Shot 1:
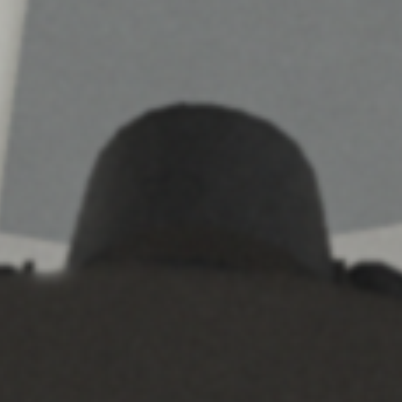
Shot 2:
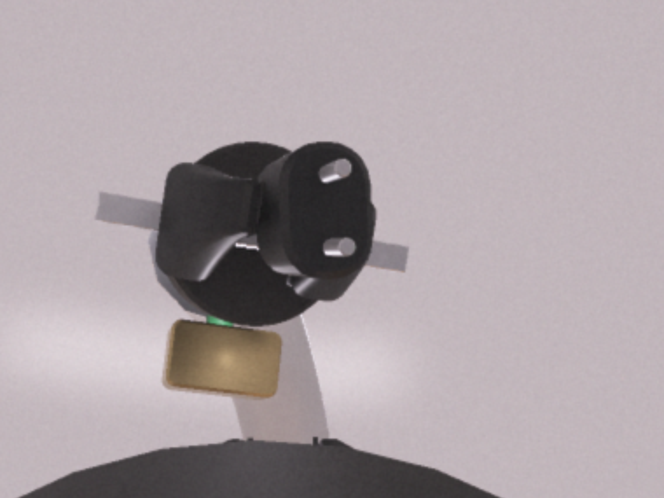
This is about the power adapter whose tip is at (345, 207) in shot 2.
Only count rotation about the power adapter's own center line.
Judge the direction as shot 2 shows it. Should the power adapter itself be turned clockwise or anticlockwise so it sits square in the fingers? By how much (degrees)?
13° clockwise
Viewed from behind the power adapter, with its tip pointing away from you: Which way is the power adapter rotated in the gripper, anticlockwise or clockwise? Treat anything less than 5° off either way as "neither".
clockwise
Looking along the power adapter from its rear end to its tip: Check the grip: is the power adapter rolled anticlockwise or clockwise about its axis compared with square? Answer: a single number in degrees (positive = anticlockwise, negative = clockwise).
-13
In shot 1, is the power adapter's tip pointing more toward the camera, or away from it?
away
